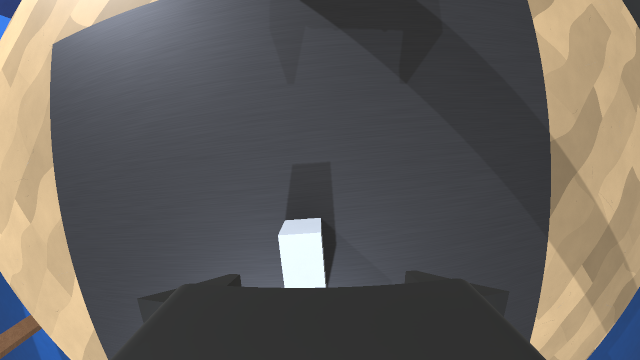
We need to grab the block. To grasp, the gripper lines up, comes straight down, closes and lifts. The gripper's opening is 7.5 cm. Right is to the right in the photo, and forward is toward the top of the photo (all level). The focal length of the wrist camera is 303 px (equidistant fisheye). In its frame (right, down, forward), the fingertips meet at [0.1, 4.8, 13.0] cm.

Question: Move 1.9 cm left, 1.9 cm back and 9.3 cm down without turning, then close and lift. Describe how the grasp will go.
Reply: It's held firmly, and lifts cleanly.

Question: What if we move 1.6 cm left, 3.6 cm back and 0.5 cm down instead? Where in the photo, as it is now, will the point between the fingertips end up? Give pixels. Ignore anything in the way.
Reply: [290, 342]

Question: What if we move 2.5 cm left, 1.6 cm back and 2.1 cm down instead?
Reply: [275, 296]
